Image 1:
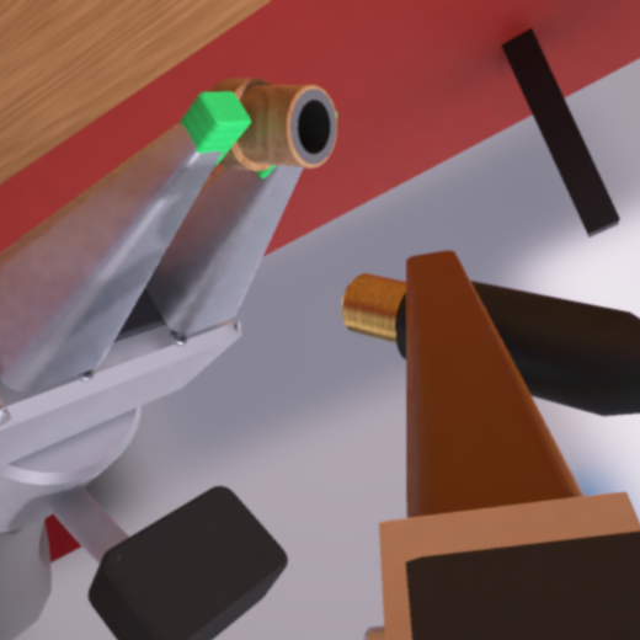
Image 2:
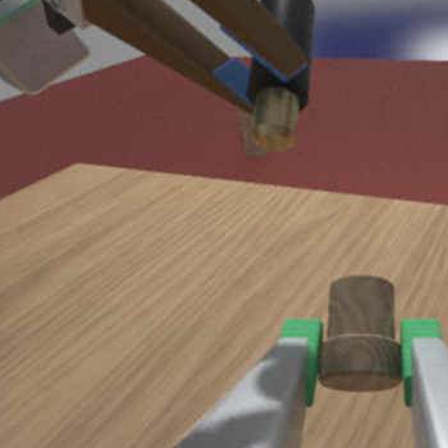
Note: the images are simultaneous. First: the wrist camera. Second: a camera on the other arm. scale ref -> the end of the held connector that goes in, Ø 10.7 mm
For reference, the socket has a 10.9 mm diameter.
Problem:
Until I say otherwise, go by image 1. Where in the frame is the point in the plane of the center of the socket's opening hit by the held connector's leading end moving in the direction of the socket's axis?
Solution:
(252, 280)
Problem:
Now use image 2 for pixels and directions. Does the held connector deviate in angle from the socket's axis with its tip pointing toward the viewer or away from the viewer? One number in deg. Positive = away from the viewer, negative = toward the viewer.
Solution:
1
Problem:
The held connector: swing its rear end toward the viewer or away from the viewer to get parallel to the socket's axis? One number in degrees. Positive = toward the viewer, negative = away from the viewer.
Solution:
-1
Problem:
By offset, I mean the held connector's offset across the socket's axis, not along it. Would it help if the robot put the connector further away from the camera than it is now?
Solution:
Yes
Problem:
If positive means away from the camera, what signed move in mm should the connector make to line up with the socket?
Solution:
+25 mm
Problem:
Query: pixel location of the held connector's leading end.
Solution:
(272, 142)
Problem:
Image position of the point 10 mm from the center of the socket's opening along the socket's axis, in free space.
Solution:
(362, 251)
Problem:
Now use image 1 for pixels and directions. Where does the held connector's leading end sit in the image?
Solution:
(353, 301)
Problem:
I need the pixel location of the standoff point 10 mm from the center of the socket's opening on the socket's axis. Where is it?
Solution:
(353, 128)
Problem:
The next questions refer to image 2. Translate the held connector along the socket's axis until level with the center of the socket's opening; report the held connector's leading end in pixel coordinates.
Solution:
(260, 236)
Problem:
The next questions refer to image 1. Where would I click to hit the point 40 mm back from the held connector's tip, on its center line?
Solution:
(572, 353)
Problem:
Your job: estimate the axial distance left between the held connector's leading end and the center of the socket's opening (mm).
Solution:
25 mm
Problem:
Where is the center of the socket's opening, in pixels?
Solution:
(314, 127)
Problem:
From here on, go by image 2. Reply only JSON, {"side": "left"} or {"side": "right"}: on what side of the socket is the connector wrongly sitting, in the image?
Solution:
{"side": "left"}
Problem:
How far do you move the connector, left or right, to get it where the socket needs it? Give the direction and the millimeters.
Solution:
24 mm right
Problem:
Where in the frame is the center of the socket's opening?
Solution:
(361, 286)
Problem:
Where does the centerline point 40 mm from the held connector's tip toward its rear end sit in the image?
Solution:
(285, 23)
